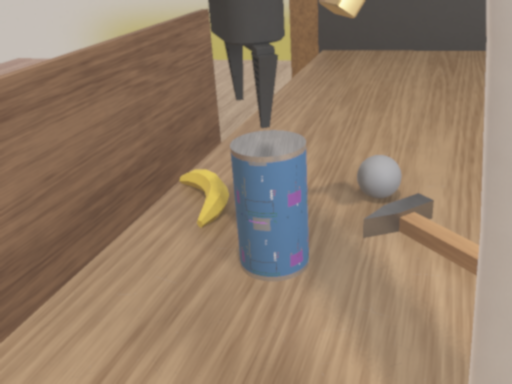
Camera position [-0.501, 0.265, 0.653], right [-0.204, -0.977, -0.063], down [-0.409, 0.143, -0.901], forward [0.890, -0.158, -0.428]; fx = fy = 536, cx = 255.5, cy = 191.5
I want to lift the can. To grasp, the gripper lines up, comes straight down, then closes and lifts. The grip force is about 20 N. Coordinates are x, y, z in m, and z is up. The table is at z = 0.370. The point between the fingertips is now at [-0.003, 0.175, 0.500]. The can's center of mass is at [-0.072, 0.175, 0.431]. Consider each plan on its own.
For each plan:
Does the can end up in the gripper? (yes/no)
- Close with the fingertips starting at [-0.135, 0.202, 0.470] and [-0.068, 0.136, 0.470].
no
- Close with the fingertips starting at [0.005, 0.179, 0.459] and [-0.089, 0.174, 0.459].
no
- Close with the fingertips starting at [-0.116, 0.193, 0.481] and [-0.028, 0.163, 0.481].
yes
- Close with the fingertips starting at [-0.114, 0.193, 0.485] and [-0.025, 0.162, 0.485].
yes
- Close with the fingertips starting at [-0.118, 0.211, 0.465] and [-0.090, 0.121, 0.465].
no
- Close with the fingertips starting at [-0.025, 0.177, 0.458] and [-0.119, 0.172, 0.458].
yes
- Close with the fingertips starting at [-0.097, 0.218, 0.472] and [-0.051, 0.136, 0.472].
yes
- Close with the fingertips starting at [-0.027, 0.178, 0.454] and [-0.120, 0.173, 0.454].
yes
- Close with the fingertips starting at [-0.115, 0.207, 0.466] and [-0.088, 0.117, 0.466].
no
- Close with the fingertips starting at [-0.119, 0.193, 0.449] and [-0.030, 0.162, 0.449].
yes
